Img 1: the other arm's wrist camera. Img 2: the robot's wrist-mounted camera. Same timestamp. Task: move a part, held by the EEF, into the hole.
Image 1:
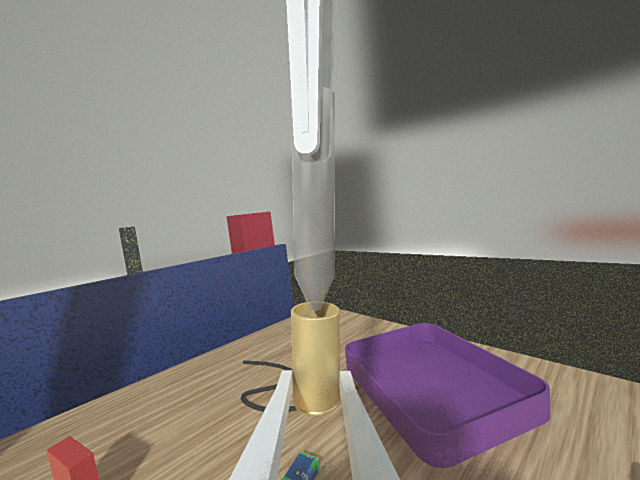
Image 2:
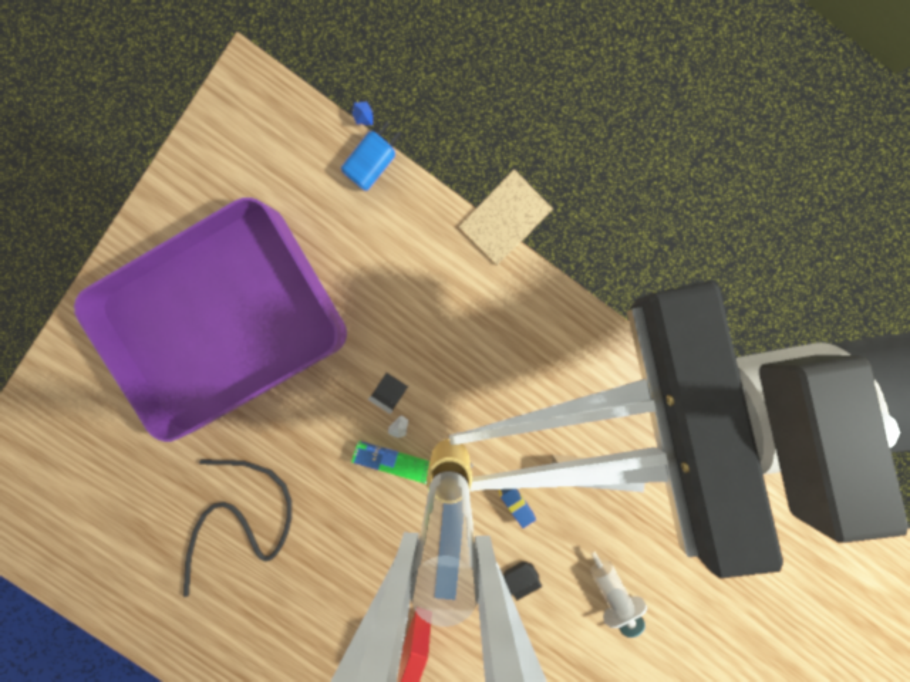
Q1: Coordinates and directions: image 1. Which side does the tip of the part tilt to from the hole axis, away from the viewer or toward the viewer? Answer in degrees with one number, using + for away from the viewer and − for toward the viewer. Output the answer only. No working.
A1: 0
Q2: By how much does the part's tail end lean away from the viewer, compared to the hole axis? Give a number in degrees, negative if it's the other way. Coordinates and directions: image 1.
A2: 0
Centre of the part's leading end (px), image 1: [315, 309]
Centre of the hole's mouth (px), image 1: [315, 309]
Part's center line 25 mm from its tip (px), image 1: [314, 257]
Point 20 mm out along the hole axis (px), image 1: [314, 268]
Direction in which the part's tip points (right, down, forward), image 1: [0.01, 0.99, 0.13]
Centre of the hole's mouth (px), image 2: [449, 480]
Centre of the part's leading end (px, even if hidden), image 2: [449, 480]
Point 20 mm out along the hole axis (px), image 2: [448, 494]
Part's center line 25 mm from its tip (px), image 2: [448, 498]
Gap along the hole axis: 0.1 mm
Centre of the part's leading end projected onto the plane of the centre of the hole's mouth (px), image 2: [449, 480]
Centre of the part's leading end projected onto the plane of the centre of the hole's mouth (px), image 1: [315, 309]
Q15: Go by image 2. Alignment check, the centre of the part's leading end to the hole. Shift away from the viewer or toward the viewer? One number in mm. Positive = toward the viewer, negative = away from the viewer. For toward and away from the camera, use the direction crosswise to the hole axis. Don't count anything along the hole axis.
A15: 0.0
